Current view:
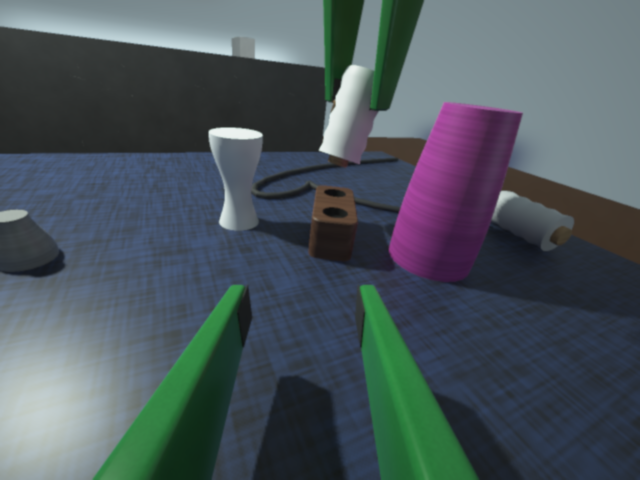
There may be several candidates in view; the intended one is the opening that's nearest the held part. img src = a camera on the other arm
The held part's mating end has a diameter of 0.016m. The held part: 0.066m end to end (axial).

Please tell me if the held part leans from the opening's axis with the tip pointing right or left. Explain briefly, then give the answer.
Tip at [336, 164]
50 mm back along its center line: [359, 98]
If it were straight, that would be at [346, 93]
The difference has a component of 13.5 px right
At about 1.39 px/mm, that's 13.5 / 1.39 = 9.7 mm
Its top leans asin(9.7 / 50) = 11° that way, so its tip points left
Answer: Left

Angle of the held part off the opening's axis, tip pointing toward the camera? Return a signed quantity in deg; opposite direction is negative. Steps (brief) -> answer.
If it were straight, the held part would be seen about 75° from end-on
It's seen about 89° from end-on
Its top leans 89 - 75 = 14° away from the camera, so its tip points toward the camera
Answer: 14
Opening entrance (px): [335, 192]
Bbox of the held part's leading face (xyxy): [327, 161, 346, 167]
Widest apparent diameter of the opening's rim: 22 px
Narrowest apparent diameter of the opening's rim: 8 px
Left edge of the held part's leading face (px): [327, 161]
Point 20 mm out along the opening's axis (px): [338, 168]
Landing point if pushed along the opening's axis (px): [333, 191]
